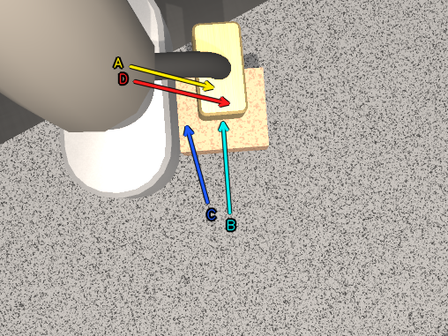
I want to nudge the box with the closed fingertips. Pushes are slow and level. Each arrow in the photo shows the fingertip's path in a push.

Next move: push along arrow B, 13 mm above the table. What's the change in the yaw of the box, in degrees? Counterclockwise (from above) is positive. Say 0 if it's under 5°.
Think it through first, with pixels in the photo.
The push goes from (229, 213) to (223, 123).
In the photo, it goes mostly up.
The center of mass is at (222, 113).
The push's line passes through the center of mass.
Pushing up, through the center of mass, slides it with almost no turn.
Answer: 0
